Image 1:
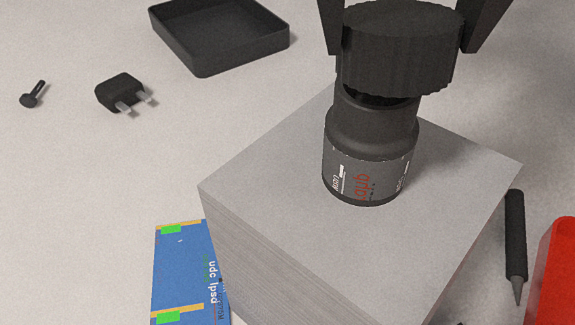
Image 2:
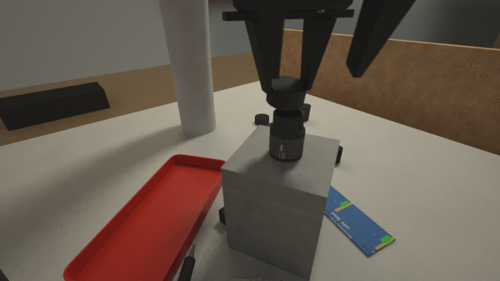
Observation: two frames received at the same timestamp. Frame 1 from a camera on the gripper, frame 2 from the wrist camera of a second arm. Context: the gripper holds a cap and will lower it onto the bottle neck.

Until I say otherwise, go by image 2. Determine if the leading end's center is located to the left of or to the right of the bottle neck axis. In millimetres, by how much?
left, 4.5 mm

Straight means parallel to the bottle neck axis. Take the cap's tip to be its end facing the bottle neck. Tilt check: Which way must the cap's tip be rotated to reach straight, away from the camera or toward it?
The tip must be rotated 8° toward the camera.

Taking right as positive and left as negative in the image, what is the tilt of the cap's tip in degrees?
-5°

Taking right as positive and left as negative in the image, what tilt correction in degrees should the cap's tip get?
5°

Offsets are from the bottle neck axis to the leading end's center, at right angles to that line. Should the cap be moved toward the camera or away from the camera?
toward the camera
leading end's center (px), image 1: (392, 71)
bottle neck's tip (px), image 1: (378, 84)
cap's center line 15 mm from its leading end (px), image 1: (398, 22)
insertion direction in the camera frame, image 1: [0.02, 0.69, 0.72]
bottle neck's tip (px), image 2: (288, 112)
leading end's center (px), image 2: (284, 100)
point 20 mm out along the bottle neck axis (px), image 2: (290, 91)
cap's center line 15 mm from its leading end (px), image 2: (287, 85)
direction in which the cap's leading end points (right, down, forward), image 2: [-0.06, 0.77, 0.64]
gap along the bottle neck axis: 8.9 mm
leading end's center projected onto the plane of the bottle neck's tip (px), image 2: (284, 109)
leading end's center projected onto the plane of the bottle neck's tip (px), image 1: (387, 95)
